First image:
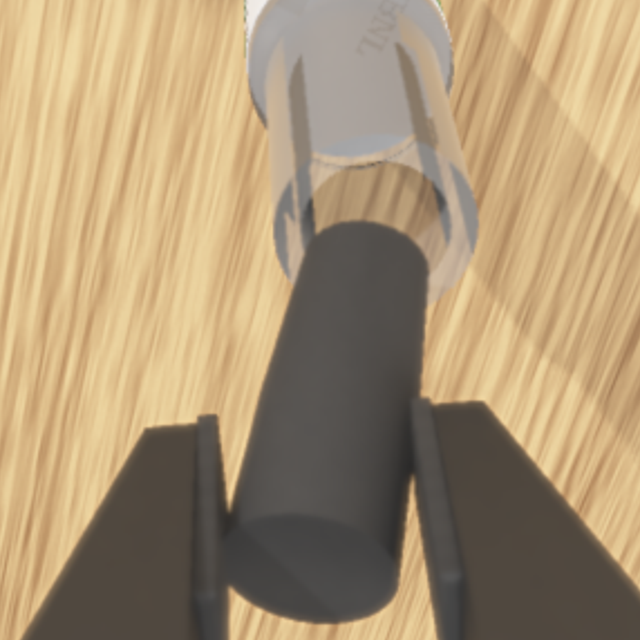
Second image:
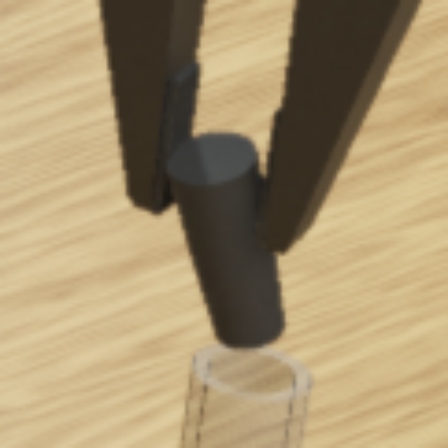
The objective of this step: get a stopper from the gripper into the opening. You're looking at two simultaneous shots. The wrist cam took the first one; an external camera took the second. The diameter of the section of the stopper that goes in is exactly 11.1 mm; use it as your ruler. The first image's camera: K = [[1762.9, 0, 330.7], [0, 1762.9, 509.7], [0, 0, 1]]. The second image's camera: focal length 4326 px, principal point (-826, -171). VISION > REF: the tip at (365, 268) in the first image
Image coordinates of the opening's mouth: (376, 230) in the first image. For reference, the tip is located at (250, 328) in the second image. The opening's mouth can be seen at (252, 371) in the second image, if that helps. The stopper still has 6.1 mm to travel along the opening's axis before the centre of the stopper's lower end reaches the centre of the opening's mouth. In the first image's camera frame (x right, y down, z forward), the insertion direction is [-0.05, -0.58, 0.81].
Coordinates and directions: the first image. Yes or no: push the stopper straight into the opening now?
No. Tilt the stopper's tail end 13° right and 15° closer to the camera, pivoting on its tip. Shift the stopper 1.2 mm right. Then guide it straight in.
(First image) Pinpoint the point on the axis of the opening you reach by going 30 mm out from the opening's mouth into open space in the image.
(410, 447)
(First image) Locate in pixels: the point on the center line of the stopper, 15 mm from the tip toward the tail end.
(336, 421)
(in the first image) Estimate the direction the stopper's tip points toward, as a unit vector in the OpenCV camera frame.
[0.14, -0.78, 0.61]
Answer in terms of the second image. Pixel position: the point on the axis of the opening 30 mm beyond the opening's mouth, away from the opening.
(283, 168)
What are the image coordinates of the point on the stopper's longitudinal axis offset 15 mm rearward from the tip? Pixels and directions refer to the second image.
(229, 237)
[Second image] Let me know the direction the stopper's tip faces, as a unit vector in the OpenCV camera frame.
[0.29, 0.84, 0.45]
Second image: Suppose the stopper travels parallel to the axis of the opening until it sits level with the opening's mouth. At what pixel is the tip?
(243, 368)
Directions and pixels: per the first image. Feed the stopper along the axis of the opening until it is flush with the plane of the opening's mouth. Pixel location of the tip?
(360, 231)
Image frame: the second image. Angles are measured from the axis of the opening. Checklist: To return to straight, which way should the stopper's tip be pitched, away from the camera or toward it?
The tip should be pitched 11° toward the camera.
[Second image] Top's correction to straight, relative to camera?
11° away from the camera.
